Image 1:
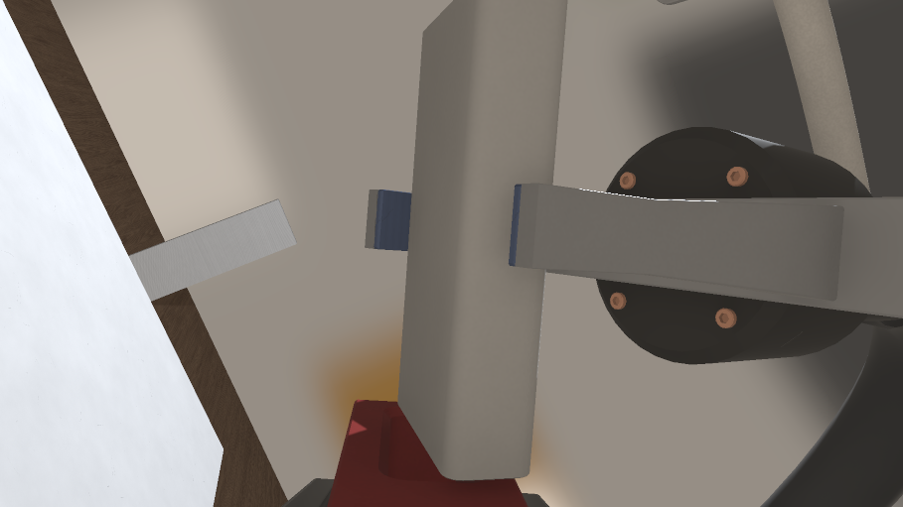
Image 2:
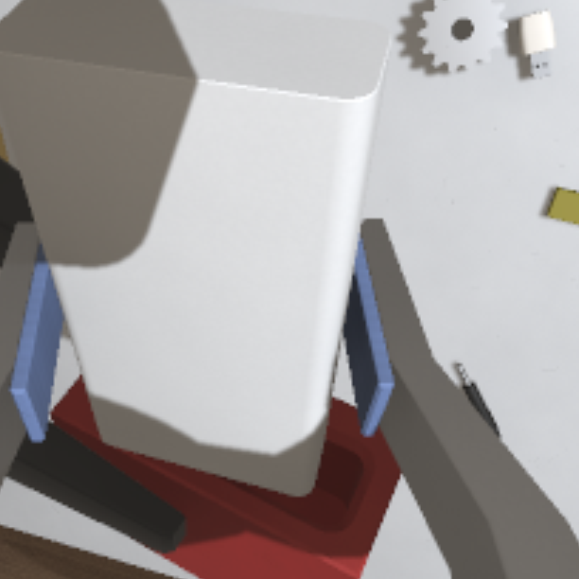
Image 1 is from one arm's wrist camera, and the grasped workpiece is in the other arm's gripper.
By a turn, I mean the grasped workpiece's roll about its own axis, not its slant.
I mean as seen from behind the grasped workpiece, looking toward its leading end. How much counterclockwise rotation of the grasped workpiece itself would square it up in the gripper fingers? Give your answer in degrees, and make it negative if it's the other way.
+19

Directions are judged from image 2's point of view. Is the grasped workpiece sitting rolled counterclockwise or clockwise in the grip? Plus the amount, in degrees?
19 degrees clockwise

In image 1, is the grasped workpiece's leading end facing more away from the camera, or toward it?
Away
